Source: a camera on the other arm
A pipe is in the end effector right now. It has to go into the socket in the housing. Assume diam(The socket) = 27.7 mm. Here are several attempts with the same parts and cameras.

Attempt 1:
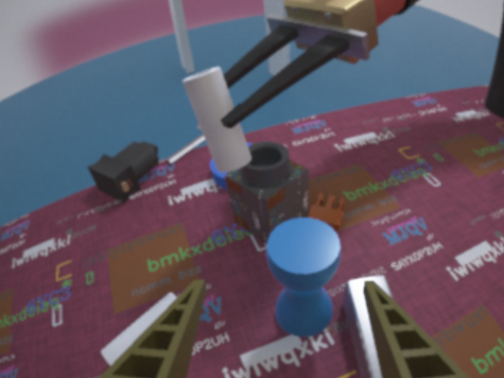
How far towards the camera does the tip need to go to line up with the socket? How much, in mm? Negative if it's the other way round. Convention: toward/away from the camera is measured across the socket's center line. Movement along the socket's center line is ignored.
-17.6

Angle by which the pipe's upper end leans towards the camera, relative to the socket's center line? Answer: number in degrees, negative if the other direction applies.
-15

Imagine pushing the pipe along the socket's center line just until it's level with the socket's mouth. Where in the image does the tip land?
(236, 172)

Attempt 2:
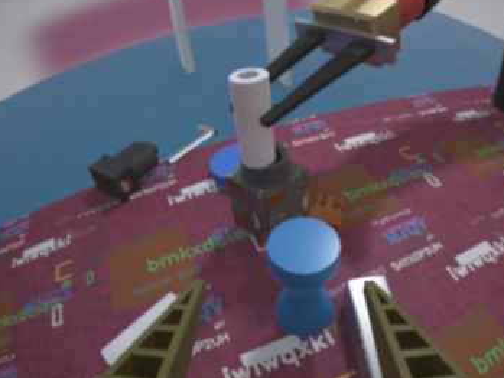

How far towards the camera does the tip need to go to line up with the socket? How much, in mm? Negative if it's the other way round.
-3.5

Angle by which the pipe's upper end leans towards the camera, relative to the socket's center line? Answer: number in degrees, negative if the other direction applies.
0

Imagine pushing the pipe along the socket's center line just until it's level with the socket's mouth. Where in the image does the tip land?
(258, 158)

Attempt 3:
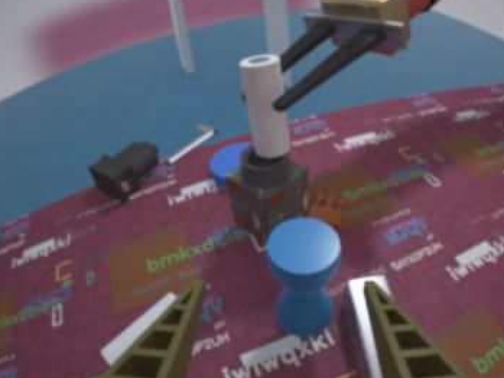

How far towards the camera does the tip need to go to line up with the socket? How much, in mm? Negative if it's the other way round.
-5.9

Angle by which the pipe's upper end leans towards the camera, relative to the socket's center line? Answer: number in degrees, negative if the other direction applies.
-4

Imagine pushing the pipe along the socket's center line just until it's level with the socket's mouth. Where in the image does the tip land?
(274, 158)

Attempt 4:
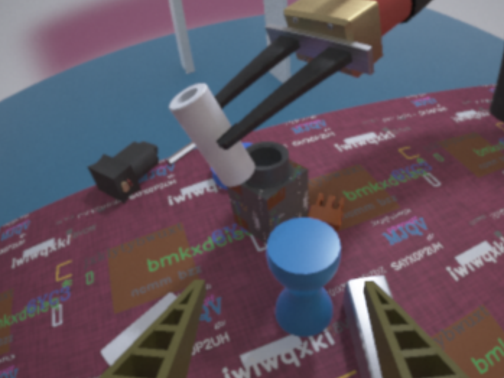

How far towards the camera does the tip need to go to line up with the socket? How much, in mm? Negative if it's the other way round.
-25.7

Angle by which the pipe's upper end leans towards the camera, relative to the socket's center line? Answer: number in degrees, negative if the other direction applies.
1

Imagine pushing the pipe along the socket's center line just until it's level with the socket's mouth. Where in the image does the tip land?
(239, 178)

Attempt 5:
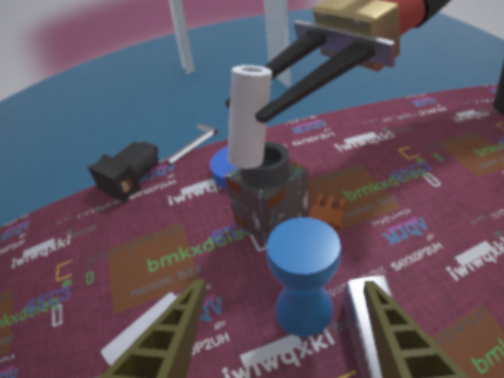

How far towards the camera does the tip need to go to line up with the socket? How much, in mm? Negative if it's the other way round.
-9.5

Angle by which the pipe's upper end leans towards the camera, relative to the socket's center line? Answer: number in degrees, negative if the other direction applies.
-7

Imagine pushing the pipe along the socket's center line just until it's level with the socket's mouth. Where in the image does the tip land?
(246, 164)

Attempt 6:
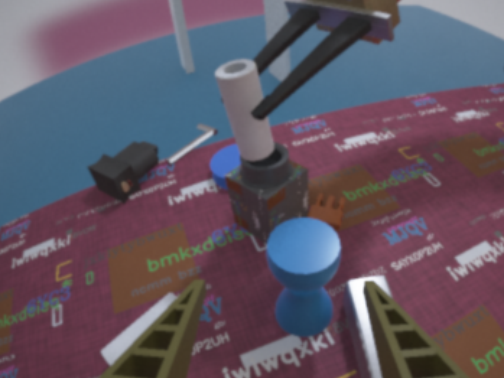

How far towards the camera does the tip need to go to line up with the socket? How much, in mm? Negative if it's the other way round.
-4.6

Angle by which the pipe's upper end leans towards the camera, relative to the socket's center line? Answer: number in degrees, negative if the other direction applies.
5

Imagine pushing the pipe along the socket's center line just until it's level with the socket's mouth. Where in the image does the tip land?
(257, 158)

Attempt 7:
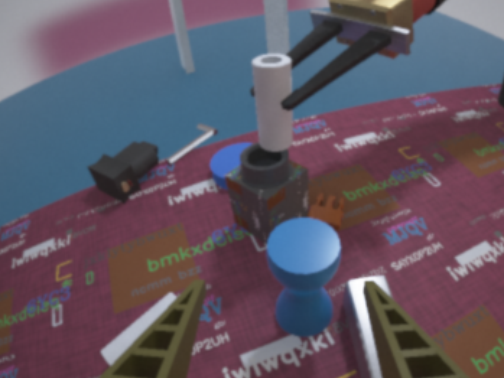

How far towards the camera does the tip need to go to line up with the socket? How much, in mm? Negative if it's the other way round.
9.2

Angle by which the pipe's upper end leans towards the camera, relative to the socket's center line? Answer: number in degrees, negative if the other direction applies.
1

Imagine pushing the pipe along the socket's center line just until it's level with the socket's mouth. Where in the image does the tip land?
(276, 147)

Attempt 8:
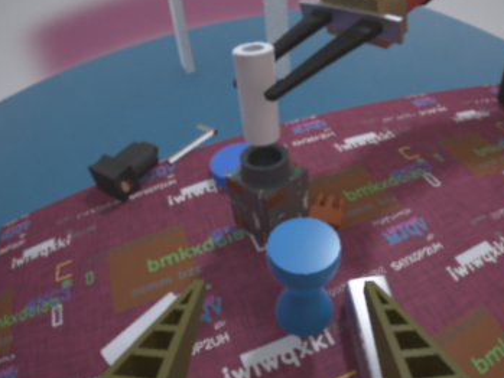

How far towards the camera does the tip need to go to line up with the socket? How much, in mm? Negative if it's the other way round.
0.0

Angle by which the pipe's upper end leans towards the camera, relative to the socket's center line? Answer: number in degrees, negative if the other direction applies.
0

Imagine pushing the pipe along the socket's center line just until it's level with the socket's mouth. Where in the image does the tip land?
(264, 154)
